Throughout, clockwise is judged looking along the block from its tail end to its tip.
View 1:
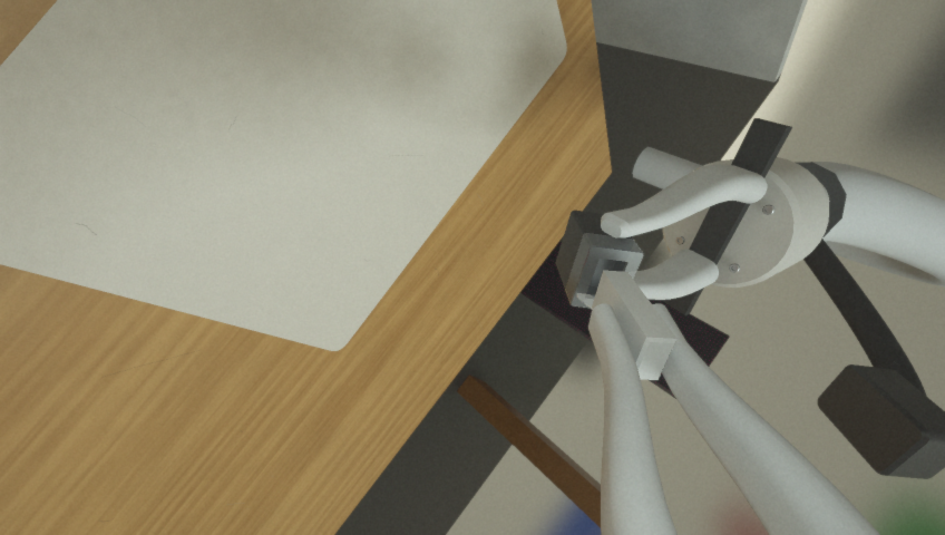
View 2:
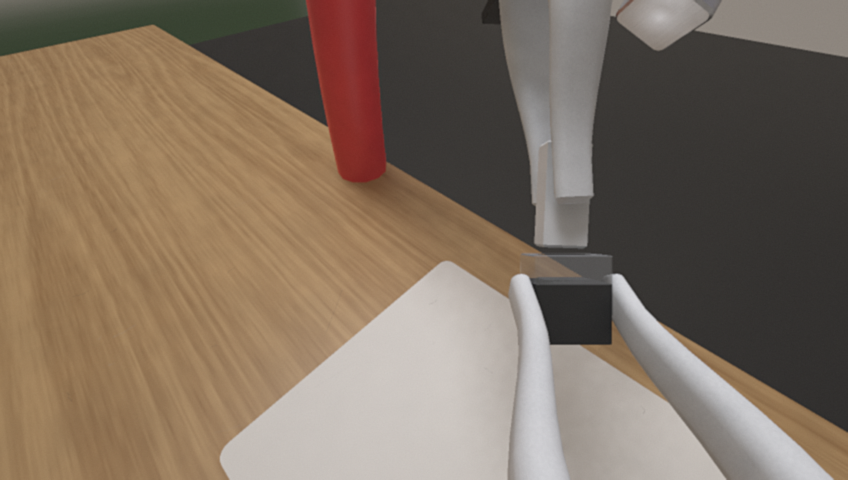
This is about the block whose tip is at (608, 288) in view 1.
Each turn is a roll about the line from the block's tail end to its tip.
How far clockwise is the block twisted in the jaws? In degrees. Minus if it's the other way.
6

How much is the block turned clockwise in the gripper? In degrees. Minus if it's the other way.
6
